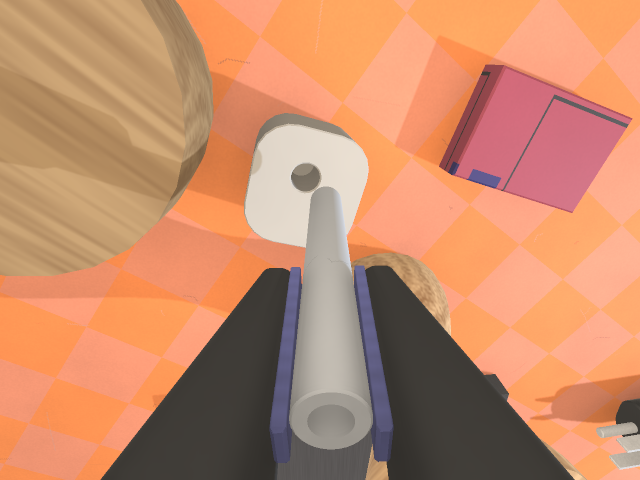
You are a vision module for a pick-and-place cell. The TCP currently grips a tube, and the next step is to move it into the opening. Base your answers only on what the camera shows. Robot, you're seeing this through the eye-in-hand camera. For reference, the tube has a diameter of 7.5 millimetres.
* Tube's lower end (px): (325,201)
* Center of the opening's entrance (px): (305,178)
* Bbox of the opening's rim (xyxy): [291, 163, 319, 191]
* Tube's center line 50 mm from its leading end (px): (328,329)
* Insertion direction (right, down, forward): [-0.12, -0.44, 0.89]
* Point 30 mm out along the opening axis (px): (318,223)
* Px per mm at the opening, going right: 3.7
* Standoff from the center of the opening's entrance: 11.2 mm
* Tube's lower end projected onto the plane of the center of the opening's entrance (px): (320,187)
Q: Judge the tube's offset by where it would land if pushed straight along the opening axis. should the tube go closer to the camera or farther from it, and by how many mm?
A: closer to the camera, 3.7 mm
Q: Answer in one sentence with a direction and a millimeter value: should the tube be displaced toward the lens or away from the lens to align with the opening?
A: It should be displaced 3.7 mm toward the lens.
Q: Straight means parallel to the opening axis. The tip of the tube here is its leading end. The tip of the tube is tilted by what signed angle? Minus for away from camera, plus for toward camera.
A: -4°
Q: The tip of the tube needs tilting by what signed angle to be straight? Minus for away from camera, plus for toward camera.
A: +4°
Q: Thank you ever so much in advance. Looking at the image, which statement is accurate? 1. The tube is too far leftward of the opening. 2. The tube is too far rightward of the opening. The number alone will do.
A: 2
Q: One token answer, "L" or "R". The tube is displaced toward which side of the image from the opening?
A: R
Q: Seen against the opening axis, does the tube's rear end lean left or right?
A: Left
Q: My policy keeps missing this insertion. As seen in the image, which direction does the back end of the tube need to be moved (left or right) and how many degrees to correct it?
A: Right, 6 degrees
